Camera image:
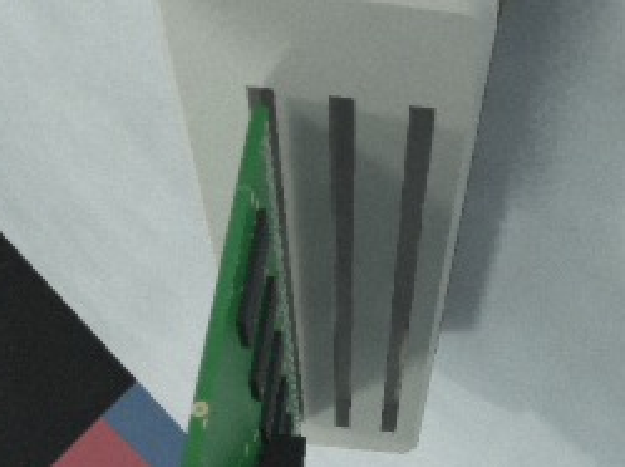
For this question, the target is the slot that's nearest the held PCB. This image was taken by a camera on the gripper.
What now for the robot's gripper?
It's lined up and straight, so guide it straight in.
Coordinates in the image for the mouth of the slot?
(284, 303)
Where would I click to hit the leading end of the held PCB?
(283, 313)
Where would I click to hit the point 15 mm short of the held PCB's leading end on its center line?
(269, 400)
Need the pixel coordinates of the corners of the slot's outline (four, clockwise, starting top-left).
(246, 91), (274, 95), (305, 421), (289, 420)
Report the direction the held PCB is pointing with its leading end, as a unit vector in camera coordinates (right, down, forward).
[0.06, -0.90, 0.43]
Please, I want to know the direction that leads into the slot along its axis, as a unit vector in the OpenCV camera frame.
[0.07, -0.90, 0.43]
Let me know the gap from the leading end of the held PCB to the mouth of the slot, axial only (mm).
1.7
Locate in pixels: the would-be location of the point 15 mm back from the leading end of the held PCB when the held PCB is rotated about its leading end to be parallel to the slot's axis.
(269, 400)
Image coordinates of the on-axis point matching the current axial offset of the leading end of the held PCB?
(282, 313)
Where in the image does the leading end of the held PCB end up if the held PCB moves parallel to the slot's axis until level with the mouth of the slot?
(285, 303)
